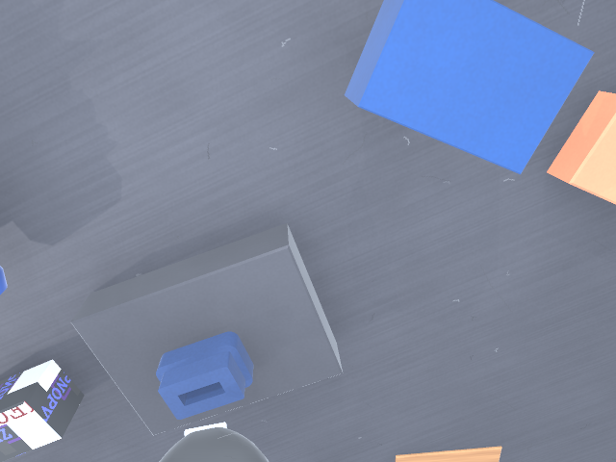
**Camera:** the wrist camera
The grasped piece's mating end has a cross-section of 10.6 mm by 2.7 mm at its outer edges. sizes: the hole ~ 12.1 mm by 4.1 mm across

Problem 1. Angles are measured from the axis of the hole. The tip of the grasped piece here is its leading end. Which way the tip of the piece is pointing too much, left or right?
It points too much to the left.

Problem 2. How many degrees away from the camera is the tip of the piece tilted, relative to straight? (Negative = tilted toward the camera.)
6°

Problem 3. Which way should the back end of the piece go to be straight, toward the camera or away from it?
Away from the camera, by 6°.

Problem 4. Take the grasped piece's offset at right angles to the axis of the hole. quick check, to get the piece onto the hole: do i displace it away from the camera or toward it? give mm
toward the camera, 6 mm

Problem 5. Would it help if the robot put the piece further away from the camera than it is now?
No

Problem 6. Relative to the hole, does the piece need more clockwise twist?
No.

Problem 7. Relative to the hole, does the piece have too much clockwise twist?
Yes.

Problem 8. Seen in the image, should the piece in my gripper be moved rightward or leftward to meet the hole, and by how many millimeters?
Leftward, 3 mm
